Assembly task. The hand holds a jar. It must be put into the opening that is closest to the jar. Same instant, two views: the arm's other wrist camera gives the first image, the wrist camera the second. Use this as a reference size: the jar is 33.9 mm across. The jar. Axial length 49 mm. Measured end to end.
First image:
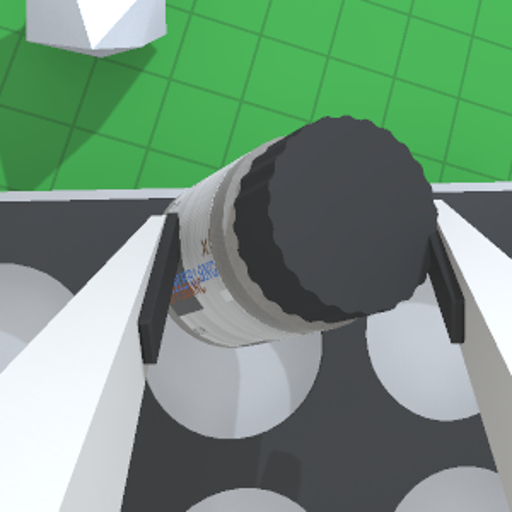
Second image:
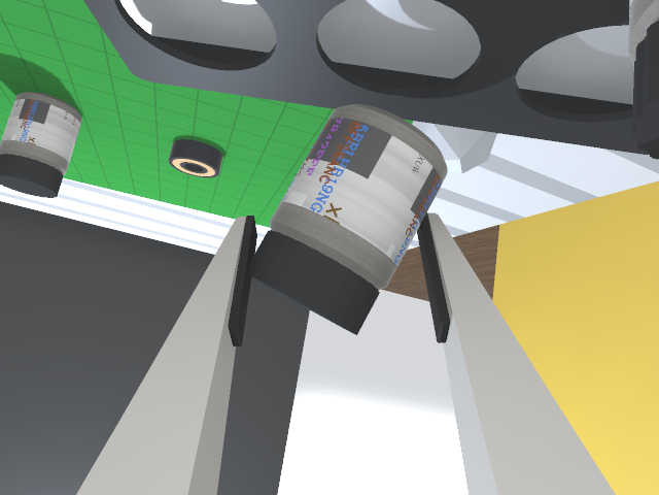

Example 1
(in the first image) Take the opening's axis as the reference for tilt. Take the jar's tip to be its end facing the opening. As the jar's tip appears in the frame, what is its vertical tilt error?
Tip tilted down
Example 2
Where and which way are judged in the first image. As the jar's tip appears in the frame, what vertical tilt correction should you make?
Tip tilted up
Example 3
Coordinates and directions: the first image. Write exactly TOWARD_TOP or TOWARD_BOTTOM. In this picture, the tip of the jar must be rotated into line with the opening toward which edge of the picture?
TOWARD_TOP
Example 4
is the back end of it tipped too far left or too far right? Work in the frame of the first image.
right
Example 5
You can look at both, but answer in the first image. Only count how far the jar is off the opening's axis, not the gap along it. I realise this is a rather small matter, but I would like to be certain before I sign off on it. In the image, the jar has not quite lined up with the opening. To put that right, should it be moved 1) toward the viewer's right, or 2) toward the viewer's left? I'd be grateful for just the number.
1
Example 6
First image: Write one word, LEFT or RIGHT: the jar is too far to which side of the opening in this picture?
LEFT
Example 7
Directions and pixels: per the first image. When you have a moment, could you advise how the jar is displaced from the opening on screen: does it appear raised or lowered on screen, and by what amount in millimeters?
Raised, 16.2 mm
